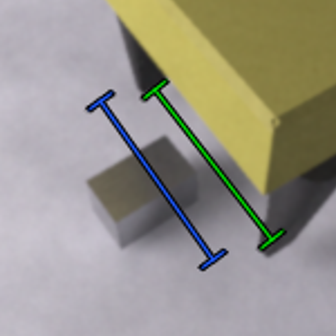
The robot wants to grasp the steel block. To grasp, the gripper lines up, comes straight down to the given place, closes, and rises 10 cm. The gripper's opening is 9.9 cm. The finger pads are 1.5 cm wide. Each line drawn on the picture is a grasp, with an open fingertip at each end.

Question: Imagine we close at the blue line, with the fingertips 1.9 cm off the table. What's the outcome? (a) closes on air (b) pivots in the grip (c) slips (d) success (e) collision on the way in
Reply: d
